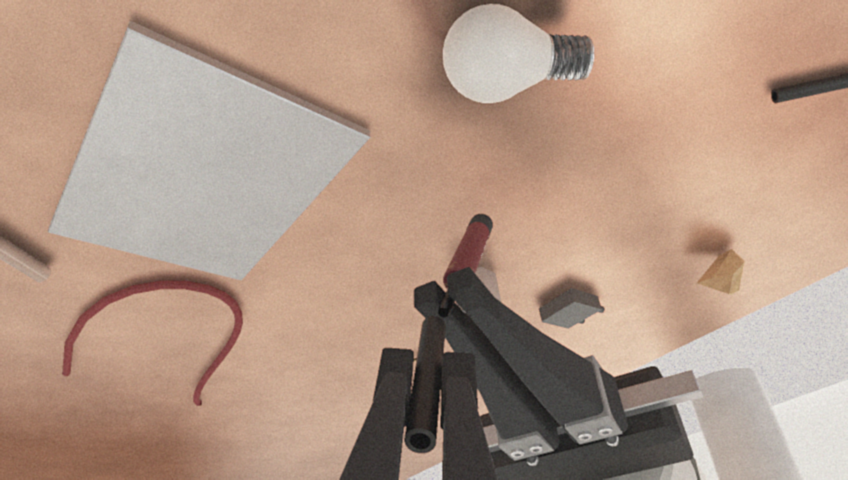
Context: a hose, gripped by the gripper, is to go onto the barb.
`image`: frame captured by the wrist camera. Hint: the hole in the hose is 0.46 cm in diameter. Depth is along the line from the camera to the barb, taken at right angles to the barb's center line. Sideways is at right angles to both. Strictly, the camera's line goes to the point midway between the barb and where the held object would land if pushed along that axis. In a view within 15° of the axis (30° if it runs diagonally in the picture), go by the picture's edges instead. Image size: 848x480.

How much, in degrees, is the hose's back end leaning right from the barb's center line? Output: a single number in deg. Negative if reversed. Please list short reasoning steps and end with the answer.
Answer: Leading end at (433, 325)
30 mm back along its center line: (425, 394)
If it were straight, that would be at (406, 386)
The difference has a component of 20.4 px right
At about 4.23 px/mm, that's 20.4 / 4.23 = 4.8 mm
Its back end leans asin(4.8 / 30) = 9° that way, so its leading end points left
Answer: +9
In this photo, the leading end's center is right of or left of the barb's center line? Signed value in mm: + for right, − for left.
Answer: -1.0
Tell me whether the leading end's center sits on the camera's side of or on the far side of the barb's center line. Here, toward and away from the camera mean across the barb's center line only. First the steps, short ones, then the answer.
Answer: Leading end at (433, 325), barb at (443, 312)
Gap along the axis ≈ 4.6 mm
Pushed straight on, it lands at (437, 318)
Its miss has a component of 7.8 px away from the camera
Scale that way ≈ 2.98 px/mm
Offset = 7.8 / 2.98 = 2.6 mm
Answer: Far side
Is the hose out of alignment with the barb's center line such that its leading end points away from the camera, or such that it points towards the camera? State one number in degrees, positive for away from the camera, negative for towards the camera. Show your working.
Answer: Leading end at (433, 325)
30 mm back along its center line: (425, 394)
If it were straight, that would be at (406, 386)
The difference has a component of 0.0 px away from the camera
At about 3.43 px/mm, that's 0.0 / 3.43 = 0.0 mm
Its back end leans asin(0.0 / 30) = 0° that way
Answer: 0
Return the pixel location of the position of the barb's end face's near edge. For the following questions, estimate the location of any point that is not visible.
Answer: (445, 308)
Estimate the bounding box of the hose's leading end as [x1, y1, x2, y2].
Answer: [421, 315, 445, 336]
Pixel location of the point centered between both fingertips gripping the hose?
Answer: (428, 362)
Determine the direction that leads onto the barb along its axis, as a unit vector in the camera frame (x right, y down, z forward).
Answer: [0.23, -0.34, 0.91]
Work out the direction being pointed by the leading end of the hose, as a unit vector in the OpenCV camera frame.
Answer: [0.08, -0.40, 0.91]
